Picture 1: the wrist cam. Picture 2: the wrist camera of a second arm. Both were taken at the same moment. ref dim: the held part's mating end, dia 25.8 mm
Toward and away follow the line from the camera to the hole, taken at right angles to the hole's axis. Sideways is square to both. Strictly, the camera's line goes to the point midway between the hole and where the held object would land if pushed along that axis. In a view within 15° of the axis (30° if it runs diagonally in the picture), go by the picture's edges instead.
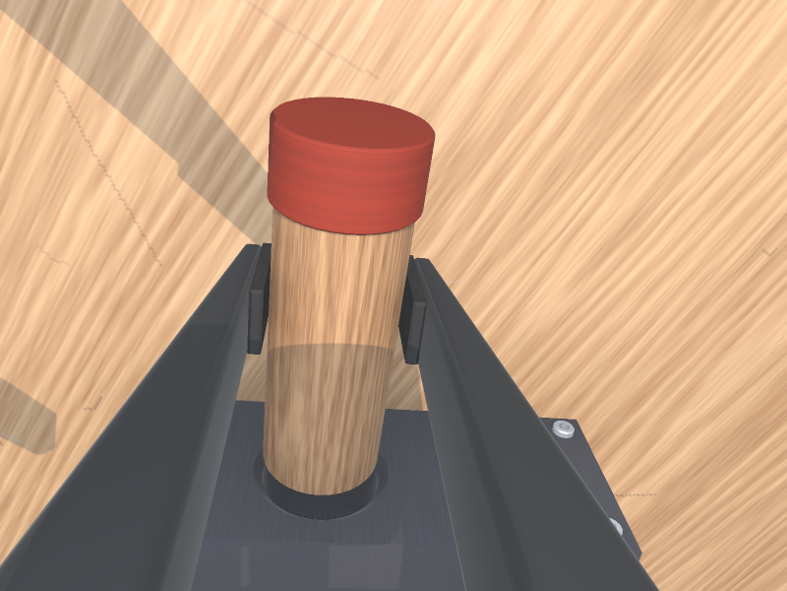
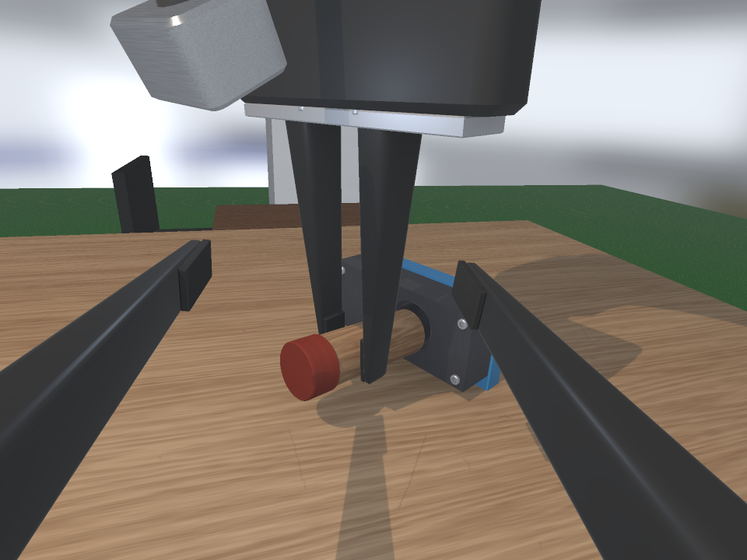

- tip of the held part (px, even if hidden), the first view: (320, 457)
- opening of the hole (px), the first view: (321, 469)
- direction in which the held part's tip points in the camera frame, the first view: [-0.13, 0.85, 0.51]
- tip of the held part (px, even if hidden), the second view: (409, 330)
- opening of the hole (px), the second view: (410, 325)
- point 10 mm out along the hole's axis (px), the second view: (399, 330)
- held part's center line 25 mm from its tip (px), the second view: (378, 341)
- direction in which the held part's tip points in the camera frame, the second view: [0.72, -0.16, 0.67]
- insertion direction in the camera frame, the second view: [0.72, -0.23, 0.65]
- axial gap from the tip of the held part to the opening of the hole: 1.3 mm
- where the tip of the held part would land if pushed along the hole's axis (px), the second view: (411, 329)
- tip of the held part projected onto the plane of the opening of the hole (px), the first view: (319, 461)

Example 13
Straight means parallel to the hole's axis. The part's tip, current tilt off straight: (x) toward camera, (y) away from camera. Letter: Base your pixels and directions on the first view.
y

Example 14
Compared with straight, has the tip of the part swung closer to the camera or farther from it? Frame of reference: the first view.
farther

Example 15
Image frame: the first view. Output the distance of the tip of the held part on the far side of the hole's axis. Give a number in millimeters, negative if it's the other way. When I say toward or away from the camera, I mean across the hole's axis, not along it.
2.5

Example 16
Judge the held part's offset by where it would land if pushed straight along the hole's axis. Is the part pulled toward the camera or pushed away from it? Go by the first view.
pushed

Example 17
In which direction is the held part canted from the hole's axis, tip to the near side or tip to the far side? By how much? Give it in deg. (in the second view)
2° to the far side

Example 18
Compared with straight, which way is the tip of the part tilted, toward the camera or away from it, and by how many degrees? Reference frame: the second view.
Away from the camera, 2°
